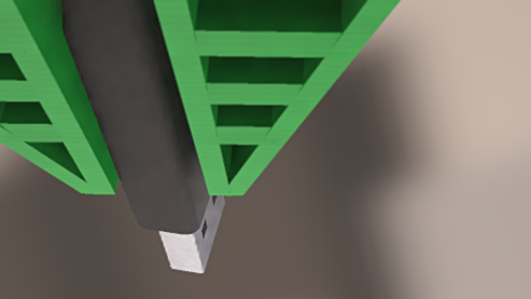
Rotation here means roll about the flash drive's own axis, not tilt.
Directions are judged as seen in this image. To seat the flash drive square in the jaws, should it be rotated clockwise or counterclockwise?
counterclockwise
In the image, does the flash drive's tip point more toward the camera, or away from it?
away
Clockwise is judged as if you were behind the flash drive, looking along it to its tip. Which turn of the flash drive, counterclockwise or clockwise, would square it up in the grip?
counterclockwise
